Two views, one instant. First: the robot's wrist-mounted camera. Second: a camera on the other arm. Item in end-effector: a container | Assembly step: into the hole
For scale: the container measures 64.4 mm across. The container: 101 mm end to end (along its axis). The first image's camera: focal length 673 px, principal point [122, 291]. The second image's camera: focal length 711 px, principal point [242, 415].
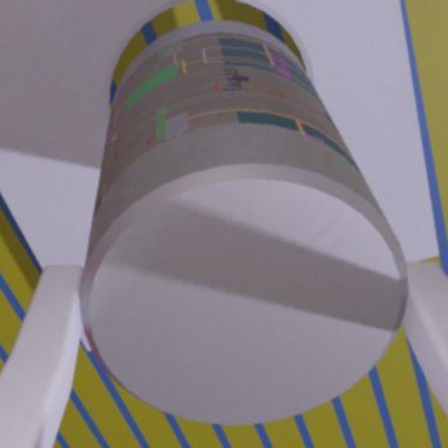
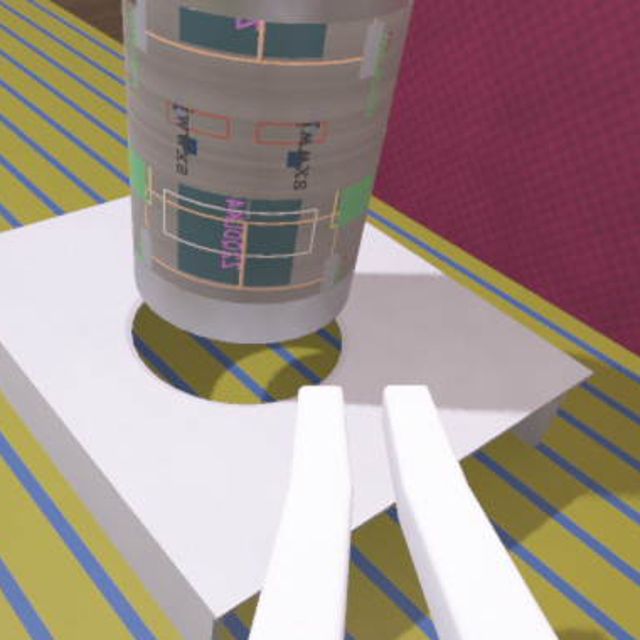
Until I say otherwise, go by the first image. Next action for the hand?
It's lined up and straight, so guide it straight in.
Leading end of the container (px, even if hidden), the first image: [211, 124]
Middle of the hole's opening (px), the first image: [207, 103]
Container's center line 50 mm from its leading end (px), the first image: [222, 197]
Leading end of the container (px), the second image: [242, 279]
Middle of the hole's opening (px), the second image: [238, 328]
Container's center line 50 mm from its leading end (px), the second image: [256, 113]
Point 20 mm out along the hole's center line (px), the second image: [242, 276]
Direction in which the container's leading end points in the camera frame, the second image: [-0.07, 0.70, 0.71]
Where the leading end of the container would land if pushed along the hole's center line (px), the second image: [238, 328]
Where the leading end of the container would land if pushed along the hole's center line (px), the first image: [208, 103]
